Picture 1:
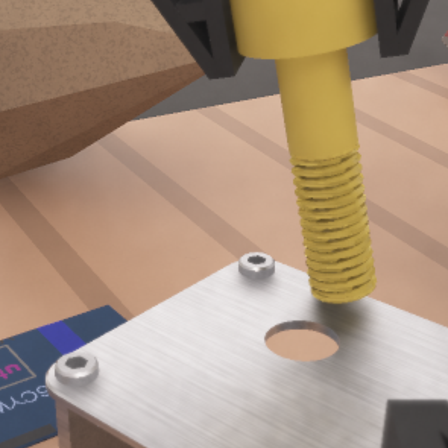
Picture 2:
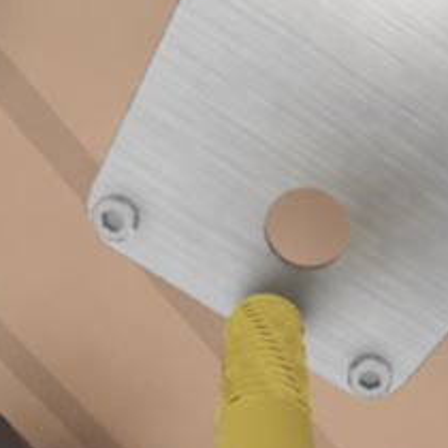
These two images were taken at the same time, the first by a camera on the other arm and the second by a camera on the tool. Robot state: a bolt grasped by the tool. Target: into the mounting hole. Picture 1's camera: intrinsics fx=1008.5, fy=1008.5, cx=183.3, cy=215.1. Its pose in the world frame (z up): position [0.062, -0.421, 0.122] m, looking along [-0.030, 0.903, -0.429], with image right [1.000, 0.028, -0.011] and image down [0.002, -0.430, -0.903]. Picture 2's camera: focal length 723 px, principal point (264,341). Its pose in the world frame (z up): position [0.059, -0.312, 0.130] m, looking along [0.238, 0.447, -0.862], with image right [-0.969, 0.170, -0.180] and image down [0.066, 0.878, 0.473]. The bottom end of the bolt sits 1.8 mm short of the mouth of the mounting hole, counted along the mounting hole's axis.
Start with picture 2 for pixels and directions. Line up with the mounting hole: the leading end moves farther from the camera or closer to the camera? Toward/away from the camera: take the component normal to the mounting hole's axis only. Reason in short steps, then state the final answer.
Picture 2: leading end at (264,327), mounting hole at (306,230)
Picture 1: leading end at (343,288), mounting hole at (302,340)
Let g be the gap along the axis, d the offset away from picture 2's camera, and s the offset to the right in picture 2
s ≈ -0.6 mm
In picture 2 it looks 15.9 mm out along the axis: 0.36 g + 0.93 d + 0.01 s = 15.9
In picture 1 it looks 9.5 mm out along the axis: 0.85 g + 0.49 d + 0.21 s = 9.5
Solving: g = 1.9 mm, d = 16.4 mm
Answer: closer
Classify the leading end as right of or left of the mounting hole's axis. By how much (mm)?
left, 0.6 mm
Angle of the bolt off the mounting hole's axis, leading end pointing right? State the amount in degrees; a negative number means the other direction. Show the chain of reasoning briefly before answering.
Leading end at (264,327)
20 mm back along its center line: (264,402)
If it were straight, that would be at (236,398)
The difference has a component of 27.5 px right
At about 7.79 px/mm, that's 27.5 / 7.79 = 3.5 mm
Its tail end leans asin(3.5 / 20) = 10° that way, so its leading end points left
Answer: -10
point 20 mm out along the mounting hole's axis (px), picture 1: (307,231)
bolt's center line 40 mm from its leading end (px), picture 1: (312,70)
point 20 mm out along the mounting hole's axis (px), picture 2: (284,287)
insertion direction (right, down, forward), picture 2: [0.18, -0.47, 0.86]
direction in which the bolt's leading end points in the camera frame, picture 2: [0.00, -0.50, 0.87]
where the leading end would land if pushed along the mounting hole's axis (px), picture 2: (266,321)
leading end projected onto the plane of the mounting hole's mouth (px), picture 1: (342,297)
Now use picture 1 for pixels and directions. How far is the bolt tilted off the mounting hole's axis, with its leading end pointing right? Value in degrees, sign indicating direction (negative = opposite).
10
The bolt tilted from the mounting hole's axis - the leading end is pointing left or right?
right
